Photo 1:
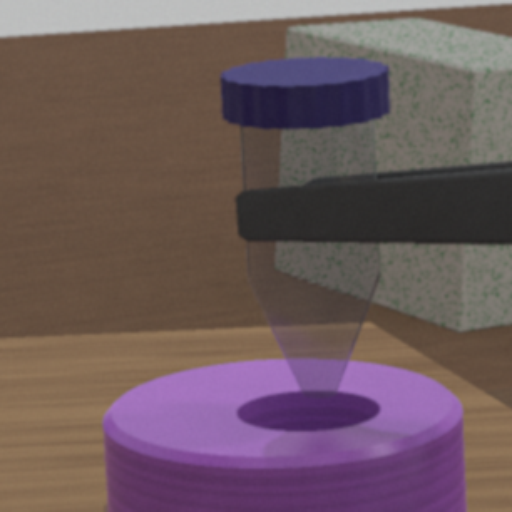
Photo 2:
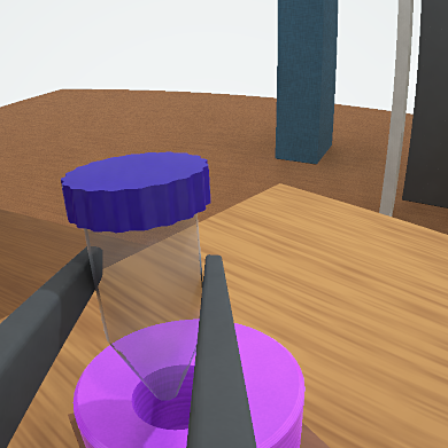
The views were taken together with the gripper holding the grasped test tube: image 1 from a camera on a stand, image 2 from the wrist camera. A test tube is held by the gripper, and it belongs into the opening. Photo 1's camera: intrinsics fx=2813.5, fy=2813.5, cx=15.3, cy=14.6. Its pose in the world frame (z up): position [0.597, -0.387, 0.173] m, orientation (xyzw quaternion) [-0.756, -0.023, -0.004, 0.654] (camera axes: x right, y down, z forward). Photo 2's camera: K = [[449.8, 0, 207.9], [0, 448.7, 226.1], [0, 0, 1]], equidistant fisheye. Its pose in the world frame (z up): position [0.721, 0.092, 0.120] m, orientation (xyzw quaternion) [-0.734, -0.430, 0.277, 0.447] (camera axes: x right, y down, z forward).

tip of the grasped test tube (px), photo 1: (319, 393)
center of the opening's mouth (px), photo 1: (308, 410)
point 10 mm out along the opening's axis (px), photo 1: (305, 358)
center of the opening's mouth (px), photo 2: (179, 394)
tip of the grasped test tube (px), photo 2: (166, 392)
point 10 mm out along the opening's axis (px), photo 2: (175, 367)
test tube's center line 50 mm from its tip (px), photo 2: (140, 216)
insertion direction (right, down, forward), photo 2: [0.07, 0.93, 0.37]
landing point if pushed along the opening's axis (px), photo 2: (168, 404)
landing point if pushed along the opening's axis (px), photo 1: (320, 416)

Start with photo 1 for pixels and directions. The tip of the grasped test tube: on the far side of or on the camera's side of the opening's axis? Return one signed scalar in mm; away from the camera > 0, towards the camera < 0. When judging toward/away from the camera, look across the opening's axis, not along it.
-4.2

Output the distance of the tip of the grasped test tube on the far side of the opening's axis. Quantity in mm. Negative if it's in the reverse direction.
-4.2

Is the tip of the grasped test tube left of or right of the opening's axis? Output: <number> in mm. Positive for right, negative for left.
2.2

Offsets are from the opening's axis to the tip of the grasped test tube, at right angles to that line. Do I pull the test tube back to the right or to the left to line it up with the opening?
left

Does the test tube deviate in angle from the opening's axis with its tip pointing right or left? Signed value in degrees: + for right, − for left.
0.0

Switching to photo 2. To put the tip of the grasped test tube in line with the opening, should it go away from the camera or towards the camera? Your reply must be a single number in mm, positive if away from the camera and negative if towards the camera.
3.3
